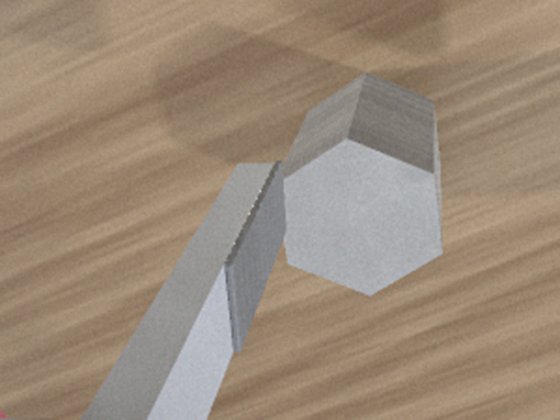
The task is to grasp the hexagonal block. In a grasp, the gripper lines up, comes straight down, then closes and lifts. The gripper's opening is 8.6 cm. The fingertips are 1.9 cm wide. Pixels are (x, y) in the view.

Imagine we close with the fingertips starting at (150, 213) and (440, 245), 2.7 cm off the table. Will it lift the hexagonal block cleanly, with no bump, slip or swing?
No
